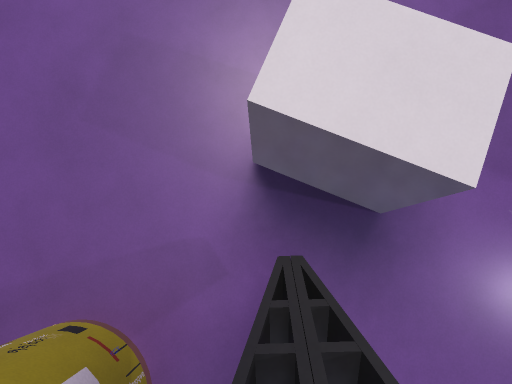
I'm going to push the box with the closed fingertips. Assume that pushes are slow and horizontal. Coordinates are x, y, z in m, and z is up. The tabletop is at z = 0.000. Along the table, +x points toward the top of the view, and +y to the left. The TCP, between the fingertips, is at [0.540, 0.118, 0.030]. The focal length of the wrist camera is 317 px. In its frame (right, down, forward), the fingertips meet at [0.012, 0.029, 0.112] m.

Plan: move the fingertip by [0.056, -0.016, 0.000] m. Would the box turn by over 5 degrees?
Yes

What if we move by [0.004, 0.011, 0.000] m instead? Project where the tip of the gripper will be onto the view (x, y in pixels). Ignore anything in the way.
[258, 263]

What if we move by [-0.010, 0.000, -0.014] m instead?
[286, 296]

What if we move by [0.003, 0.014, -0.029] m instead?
[252, 261]

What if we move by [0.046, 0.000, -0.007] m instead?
[286, 154]
